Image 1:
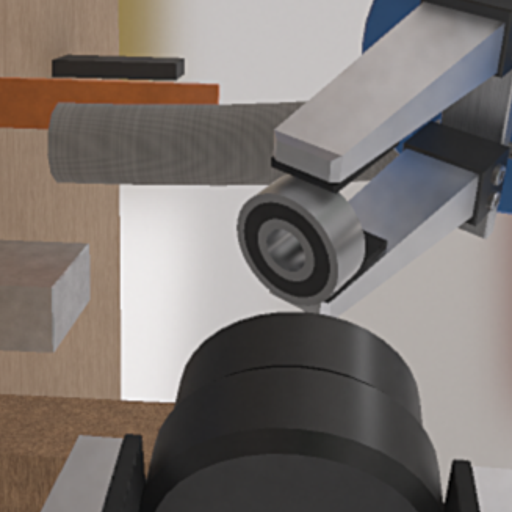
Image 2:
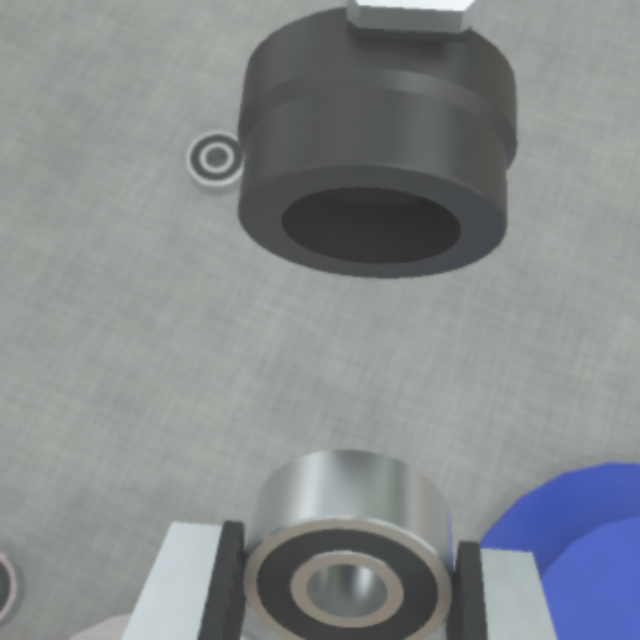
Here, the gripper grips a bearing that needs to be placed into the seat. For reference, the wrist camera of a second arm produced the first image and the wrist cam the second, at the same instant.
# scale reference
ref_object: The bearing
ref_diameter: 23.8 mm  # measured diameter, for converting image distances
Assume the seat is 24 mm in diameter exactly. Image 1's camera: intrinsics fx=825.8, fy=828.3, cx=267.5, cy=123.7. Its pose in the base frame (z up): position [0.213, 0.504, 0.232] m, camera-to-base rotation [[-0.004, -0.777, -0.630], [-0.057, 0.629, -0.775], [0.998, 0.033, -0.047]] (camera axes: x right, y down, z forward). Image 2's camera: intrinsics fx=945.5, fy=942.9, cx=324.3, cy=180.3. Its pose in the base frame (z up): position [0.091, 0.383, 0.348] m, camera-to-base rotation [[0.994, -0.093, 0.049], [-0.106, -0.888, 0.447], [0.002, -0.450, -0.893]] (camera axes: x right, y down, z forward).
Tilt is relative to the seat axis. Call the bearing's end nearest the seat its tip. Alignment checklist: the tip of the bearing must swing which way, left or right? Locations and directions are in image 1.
right
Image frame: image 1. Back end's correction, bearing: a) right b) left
b
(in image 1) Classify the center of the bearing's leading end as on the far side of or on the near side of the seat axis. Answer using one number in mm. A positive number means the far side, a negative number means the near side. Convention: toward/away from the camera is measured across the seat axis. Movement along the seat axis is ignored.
0.2
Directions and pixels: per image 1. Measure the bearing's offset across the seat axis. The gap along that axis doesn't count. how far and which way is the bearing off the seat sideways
4.0 mm left
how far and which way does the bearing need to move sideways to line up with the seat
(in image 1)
4.0 mm right
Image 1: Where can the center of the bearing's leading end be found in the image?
(285, 250)
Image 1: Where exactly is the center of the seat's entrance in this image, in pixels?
(298, 402)
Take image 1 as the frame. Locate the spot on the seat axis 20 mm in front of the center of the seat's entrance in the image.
(303, 312)
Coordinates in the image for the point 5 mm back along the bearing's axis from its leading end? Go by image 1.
(300, 238)
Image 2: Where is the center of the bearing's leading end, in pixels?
(351, 522)
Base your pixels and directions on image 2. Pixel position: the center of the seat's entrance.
(370, 228)
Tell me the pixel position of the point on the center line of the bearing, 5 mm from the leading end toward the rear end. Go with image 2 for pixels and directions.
(349, 557)
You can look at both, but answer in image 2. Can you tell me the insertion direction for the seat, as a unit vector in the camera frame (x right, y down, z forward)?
[0.08, -0.88, 0.47]
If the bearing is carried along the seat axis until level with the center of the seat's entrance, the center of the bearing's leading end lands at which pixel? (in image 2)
(368, 241)
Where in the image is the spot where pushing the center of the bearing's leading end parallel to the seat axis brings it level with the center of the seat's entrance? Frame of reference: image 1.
(271, 401)
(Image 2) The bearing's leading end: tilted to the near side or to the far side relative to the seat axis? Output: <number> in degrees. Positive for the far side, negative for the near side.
32.7
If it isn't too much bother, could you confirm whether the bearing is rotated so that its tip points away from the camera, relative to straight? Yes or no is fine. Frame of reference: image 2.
Yes
